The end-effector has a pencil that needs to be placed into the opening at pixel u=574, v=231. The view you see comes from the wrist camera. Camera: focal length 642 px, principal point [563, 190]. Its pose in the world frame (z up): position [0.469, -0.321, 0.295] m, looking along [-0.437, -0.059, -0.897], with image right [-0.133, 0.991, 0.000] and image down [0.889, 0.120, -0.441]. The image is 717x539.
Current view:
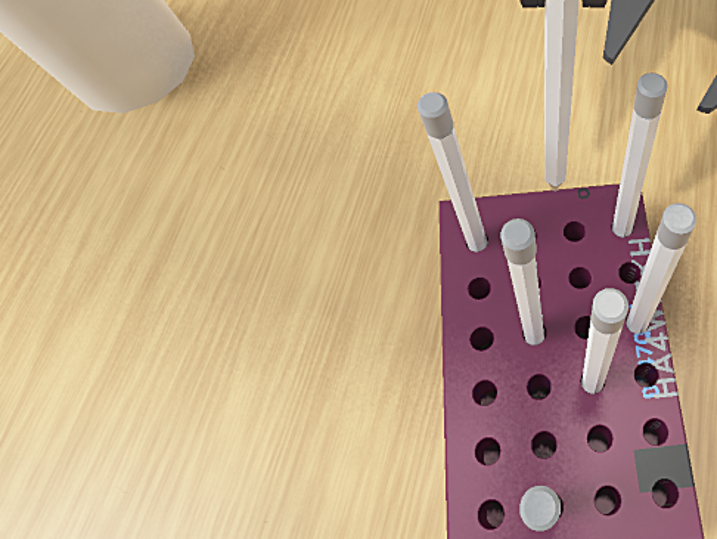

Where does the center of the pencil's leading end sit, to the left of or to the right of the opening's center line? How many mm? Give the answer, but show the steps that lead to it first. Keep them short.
Bottom at [554, 189], opening at [574, 231]
Gap along the axis ≈ 29.6 mm
Pushed straight in, it lands at [555, 221]
Its miss has a component of 18.9 px to the left
Scale that way ≈ 2.41 px/mm
Offset = 18.9 / 2.41 = 7.8 mm
Final answer: 7.8 mm left
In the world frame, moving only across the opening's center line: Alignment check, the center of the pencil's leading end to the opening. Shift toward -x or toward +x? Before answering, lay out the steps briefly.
Move to the right ≈ 7.8 mm, along [-0.13, 0.99, 0.00]
Move further from the camera ≈ -4.4 mm, along [-0.99, -0.13, 0.00]
x: 7.8 × -0.13 + -4.4 × -0.99 = 3.3 mm
Final answer: +x
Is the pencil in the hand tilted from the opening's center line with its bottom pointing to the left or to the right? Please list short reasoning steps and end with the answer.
Bottom at [554, 189]
50 mm back along its center line: [557, 123]
If it were straight, that would be at [552, 117]
The difference has a component of 4.6 px to the right
At about 3.29 px/mm, that's 4.6 / 3.29 = 1.4 mm
Its top leans asin(1.4 / 50) = 2° that way, so its bottom points to the left
Final answer: Left
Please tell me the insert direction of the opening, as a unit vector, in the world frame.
[0.00, 0.00, -1.00]
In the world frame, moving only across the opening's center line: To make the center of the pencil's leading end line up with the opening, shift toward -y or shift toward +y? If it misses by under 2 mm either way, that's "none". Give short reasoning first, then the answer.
Move to the right ≈ 7.8 mm, along [-0.13, 0.99, 0.00]
Move further from the camera ≈ -4.4 mm, along [-0.99, -0.13, 0.00]
y: 7.8 × 0.99 + -4.4 × -0.13 = 8.3 mm
Final answer: +y
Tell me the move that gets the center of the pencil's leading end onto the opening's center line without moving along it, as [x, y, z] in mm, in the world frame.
[3.3, 8.3, 0.0]
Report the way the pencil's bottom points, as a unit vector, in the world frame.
[-0.04, -0.03, -1.00]
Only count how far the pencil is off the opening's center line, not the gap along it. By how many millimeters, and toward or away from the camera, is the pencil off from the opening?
4.4 mm away from the camera.
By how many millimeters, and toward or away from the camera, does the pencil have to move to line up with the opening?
4.4 mm toward the camera.
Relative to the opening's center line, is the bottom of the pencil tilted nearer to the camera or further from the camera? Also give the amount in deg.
2 degrees further
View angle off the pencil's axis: 24 degrees
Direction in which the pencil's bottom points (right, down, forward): [-0.03, 0.40, 0.91]
